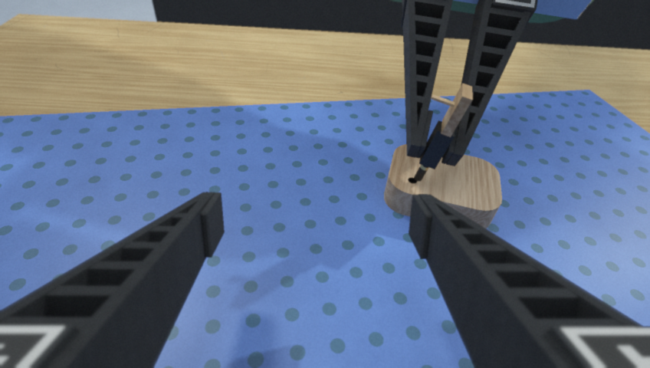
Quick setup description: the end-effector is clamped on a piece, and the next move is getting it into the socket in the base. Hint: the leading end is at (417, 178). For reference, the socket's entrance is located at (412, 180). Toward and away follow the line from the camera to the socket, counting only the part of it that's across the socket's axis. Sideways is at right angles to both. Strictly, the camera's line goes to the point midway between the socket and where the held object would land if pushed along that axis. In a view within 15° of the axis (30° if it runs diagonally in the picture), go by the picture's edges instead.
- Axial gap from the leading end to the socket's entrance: 2 mm
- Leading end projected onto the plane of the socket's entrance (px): (416, 181)
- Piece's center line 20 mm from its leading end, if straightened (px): (429, 141)

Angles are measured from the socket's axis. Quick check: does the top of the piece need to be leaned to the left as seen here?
Yes.

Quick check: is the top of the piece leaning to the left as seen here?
No.
